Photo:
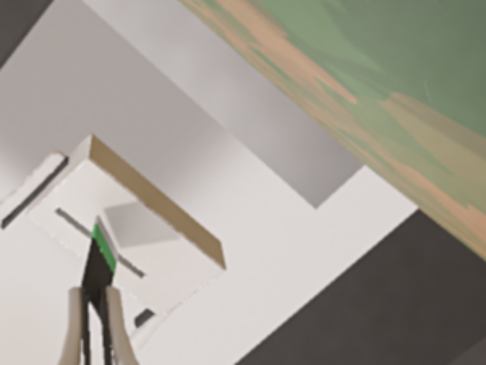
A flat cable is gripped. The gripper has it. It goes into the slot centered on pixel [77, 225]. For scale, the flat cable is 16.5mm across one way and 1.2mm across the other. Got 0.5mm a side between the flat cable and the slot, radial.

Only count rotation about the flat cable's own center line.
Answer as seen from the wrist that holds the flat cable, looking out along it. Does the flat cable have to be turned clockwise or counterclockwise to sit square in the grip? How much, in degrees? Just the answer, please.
Clockwise, 24 deg
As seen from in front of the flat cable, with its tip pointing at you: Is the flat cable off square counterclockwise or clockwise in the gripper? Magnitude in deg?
Clockwise, 24 deg
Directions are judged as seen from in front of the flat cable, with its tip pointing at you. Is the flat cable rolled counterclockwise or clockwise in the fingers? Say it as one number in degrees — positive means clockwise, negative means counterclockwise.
+24
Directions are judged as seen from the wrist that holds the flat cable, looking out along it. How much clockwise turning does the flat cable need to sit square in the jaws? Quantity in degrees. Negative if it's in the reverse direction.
+24
